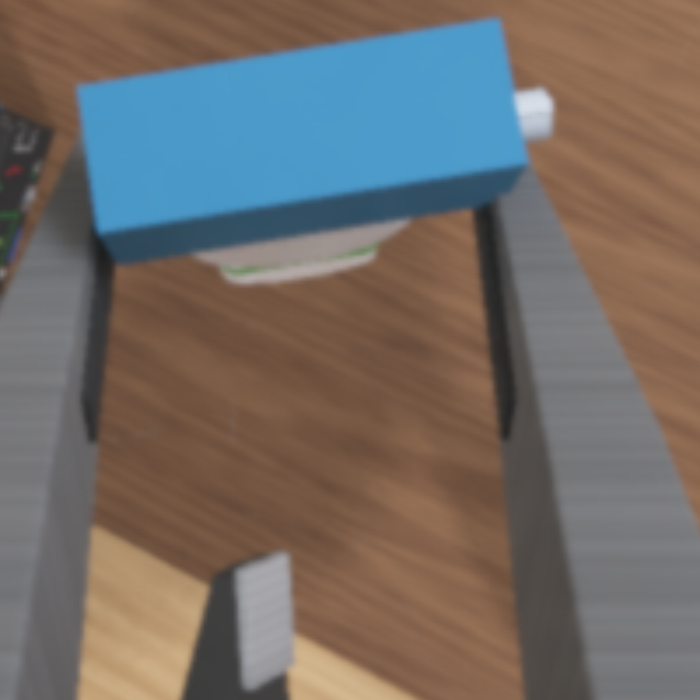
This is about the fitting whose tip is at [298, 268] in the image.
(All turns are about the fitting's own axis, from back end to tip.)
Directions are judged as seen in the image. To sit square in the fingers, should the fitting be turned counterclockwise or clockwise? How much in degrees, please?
Clockwise, 9°

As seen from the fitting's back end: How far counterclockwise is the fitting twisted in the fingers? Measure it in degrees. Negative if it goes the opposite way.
9

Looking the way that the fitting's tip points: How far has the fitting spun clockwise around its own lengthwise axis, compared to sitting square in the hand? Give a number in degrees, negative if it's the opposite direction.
-9

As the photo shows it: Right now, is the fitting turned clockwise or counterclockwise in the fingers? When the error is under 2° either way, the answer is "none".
Counterclockwise
